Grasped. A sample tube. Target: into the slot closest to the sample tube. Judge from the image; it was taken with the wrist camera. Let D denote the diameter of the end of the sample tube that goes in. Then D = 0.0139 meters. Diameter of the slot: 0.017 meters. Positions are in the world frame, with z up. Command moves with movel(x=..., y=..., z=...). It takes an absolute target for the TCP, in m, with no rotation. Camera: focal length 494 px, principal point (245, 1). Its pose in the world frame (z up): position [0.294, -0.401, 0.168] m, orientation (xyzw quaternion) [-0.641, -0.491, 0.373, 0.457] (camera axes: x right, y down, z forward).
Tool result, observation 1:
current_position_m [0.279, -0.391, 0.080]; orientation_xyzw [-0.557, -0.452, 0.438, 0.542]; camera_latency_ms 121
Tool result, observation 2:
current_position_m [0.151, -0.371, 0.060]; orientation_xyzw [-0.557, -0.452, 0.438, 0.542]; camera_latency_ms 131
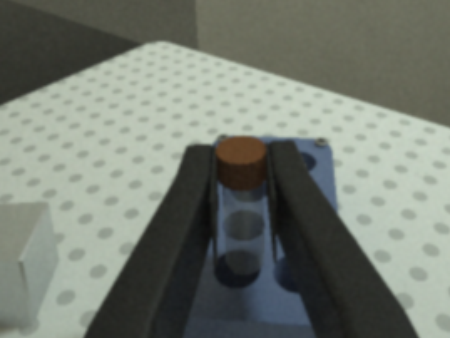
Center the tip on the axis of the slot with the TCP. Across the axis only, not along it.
movel(x=0.153, y=-0.375, z=0.060)
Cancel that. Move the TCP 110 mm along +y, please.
movel(x=0.151, y=-0.261, z=0.060)
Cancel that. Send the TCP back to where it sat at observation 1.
movel(x=0.279, y=-0.391, z=0.080)
